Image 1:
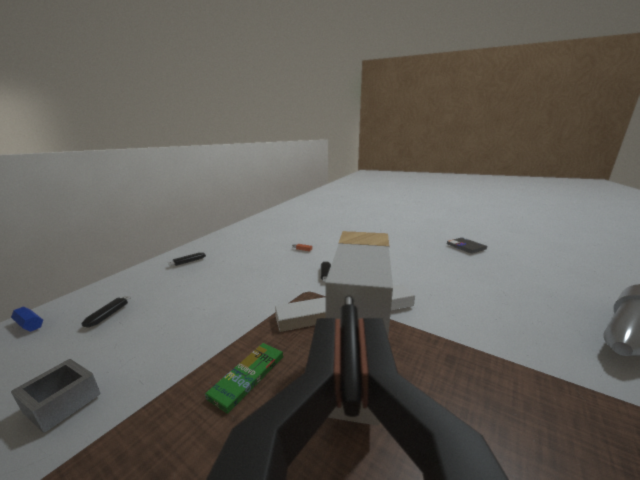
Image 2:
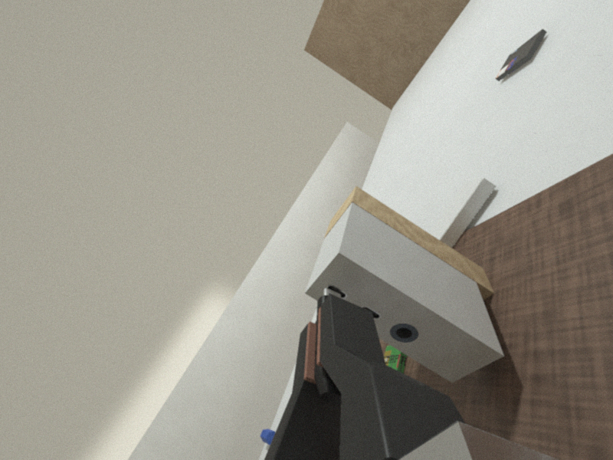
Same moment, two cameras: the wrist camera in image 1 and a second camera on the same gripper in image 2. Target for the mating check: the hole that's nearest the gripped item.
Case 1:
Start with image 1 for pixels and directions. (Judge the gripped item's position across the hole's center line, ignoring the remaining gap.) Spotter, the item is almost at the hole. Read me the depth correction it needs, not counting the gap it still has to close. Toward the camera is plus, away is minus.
-1.9 mm
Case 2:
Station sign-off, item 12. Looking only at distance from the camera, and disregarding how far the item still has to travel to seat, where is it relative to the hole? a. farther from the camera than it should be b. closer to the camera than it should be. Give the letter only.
b
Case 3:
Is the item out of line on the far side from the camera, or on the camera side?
On the camera side, 1.9 mm.
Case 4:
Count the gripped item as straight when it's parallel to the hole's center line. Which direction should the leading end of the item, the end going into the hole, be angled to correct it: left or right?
right
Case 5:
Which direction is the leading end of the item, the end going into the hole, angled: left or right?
left
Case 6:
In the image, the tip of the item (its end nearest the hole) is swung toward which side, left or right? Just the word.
left
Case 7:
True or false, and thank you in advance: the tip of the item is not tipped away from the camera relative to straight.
True
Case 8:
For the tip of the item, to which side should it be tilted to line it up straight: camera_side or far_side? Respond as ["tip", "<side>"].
["tip", "far_side"]
